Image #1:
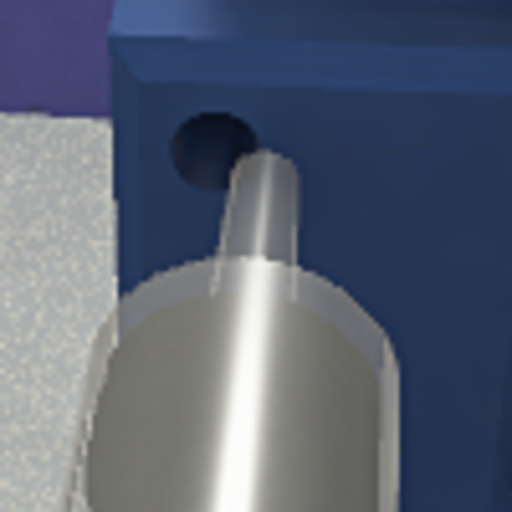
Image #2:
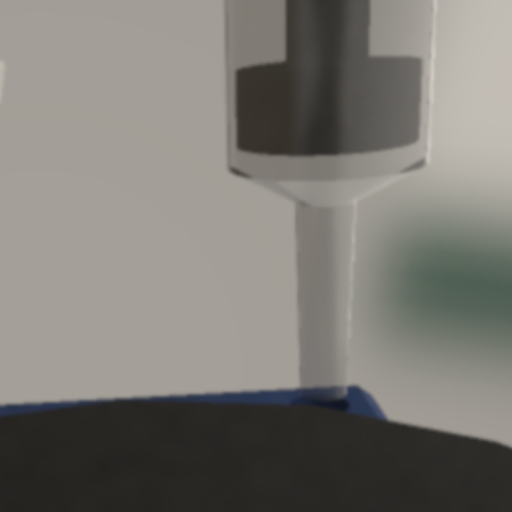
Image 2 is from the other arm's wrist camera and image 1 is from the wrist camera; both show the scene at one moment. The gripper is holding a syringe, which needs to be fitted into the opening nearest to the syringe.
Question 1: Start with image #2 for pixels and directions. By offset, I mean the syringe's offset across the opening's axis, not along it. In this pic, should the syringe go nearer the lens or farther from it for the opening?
Farther
